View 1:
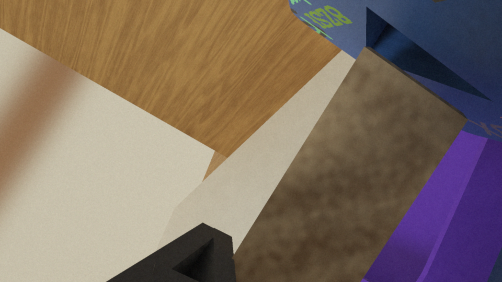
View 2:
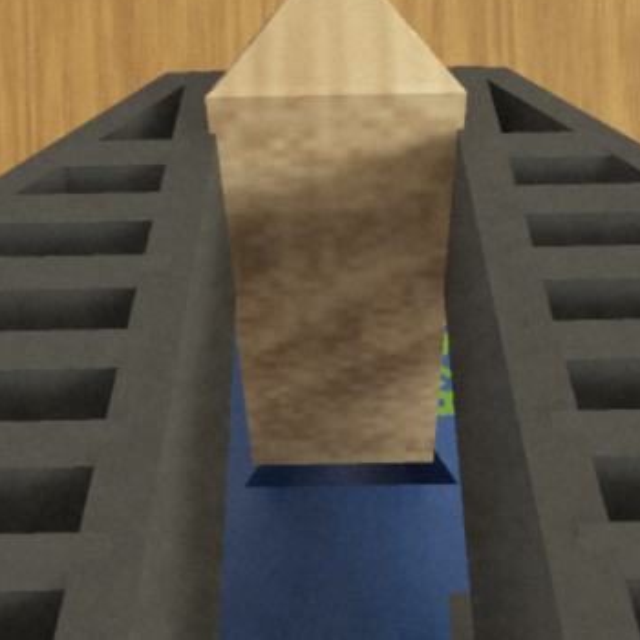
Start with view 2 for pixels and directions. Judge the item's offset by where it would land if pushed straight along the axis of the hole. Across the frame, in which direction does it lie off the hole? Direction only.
left
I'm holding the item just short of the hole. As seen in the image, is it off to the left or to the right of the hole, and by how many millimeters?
To the left, 0.8 mm
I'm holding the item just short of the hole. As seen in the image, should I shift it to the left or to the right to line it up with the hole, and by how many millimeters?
To the right, 0.8 mm
